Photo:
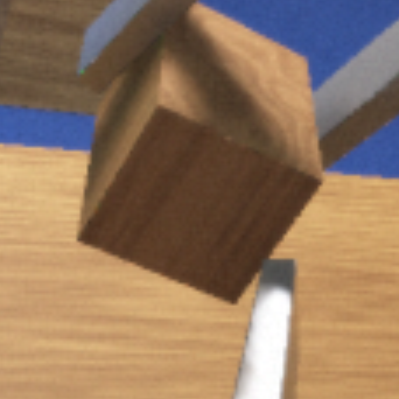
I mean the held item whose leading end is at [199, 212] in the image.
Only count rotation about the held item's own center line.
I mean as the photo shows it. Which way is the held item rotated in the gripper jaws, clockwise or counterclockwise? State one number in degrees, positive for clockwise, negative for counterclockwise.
-15
